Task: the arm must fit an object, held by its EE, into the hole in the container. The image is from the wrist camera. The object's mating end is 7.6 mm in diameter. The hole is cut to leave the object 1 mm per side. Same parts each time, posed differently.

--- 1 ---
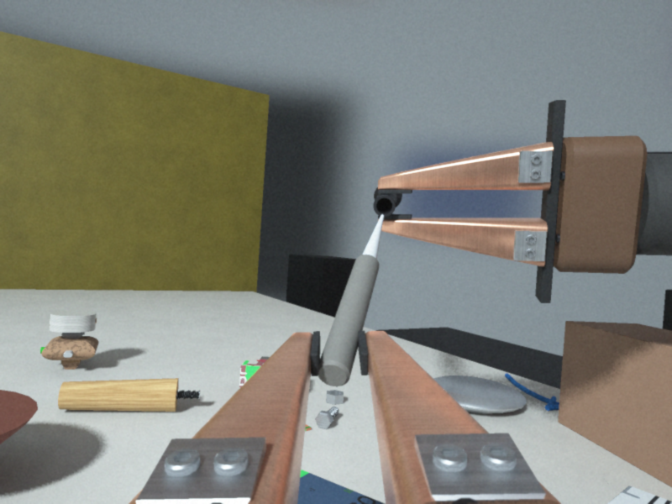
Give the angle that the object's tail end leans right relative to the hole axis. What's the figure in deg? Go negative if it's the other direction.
-5
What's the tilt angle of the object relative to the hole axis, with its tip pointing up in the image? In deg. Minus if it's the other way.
16

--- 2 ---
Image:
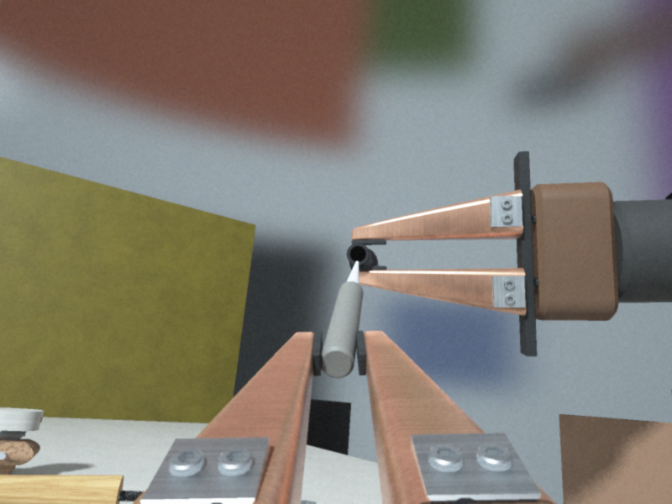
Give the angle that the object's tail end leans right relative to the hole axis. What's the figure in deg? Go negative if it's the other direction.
0
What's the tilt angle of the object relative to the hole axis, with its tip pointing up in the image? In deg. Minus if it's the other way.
19

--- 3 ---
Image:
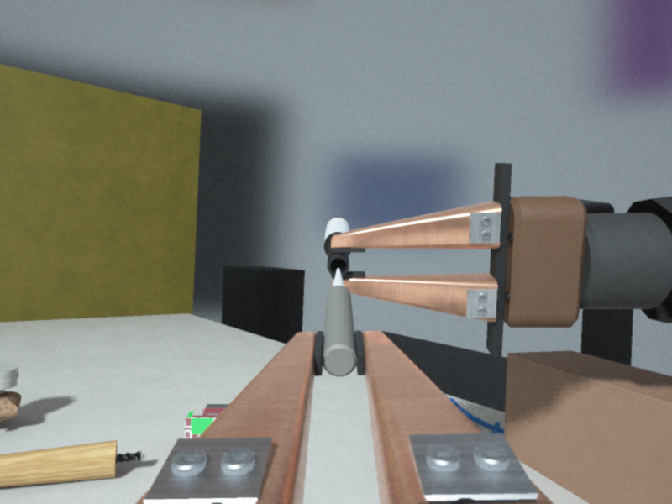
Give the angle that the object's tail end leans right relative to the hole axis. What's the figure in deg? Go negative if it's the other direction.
0
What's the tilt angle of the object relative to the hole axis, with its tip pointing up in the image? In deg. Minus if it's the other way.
0

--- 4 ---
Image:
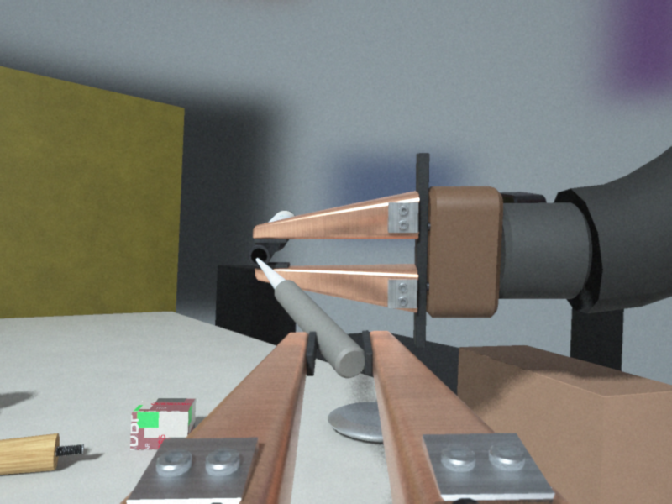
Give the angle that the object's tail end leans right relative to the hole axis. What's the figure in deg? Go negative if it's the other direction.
23
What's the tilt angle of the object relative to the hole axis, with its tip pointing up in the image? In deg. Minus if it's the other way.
4

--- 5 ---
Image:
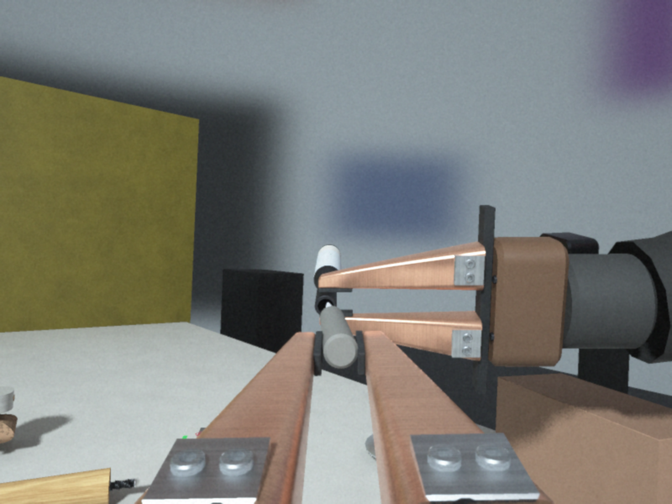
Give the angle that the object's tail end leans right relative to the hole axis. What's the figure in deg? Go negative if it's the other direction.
2
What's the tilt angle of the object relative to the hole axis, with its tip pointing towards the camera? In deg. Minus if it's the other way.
-11

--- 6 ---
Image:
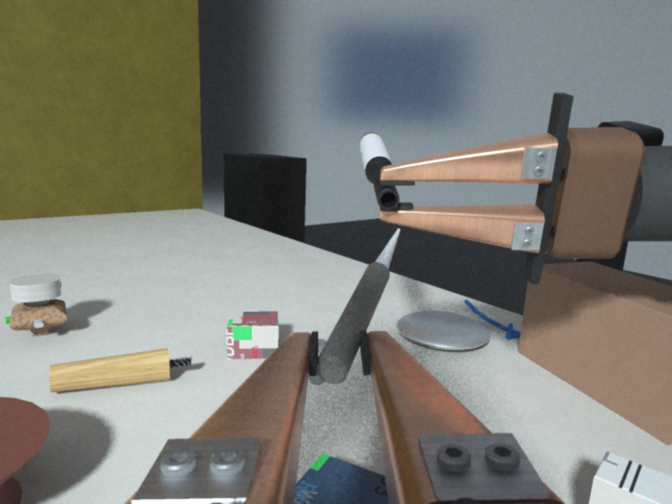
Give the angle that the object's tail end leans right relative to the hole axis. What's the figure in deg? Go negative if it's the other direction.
-16
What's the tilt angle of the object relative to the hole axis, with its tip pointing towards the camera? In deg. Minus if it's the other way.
-6

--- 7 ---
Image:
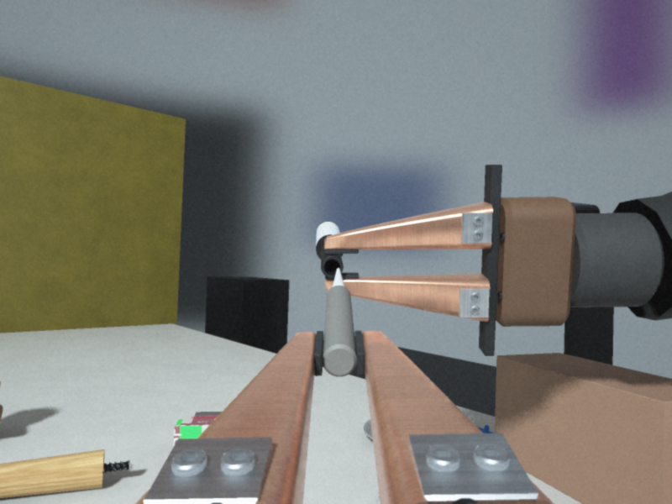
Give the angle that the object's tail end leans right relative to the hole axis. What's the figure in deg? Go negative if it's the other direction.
-2
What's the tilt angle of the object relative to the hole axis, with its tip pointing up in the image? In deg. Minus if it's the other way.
1

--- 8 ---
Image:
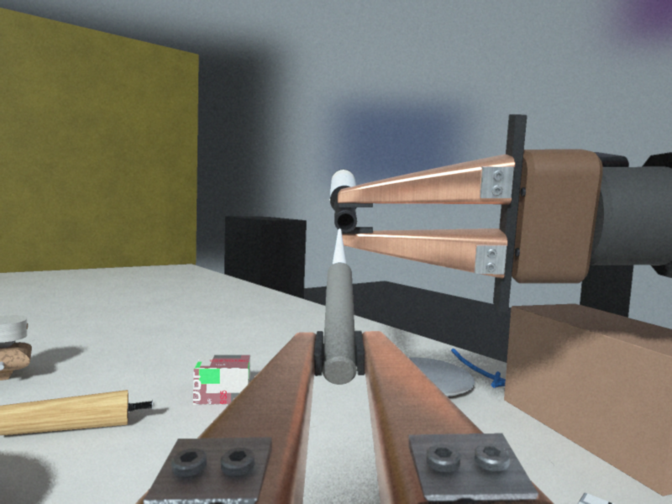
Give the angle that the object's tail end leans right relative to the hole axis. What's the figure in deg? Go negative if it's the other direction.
0
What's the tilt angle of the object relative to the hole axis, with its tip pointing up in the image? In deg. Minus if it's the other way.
6
